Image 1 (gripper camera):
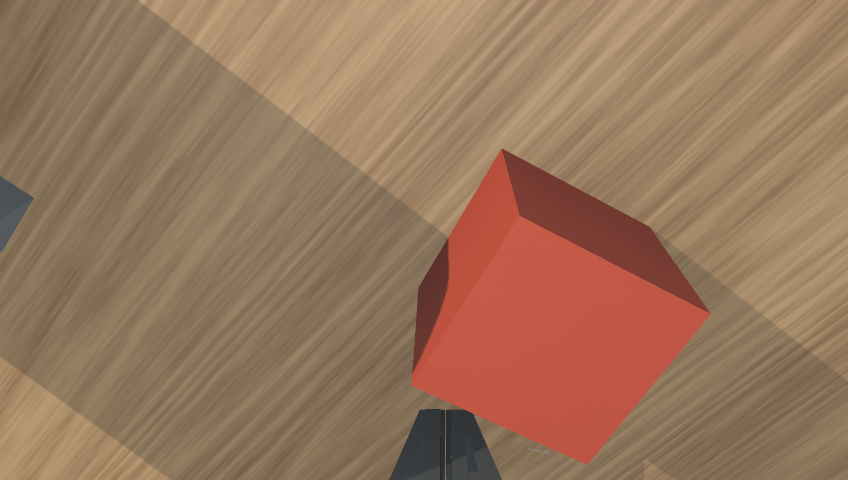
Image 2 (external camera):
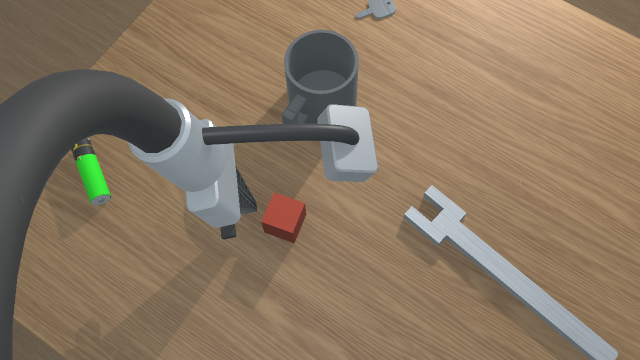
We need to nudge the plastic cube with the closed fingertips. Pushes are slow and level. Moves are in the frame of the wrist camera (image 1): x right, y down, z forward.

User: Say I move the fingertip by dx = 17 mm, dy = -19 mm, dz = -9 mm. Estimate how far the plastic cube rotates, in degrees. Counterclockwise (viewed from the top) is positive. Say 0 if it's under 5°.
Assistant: 23
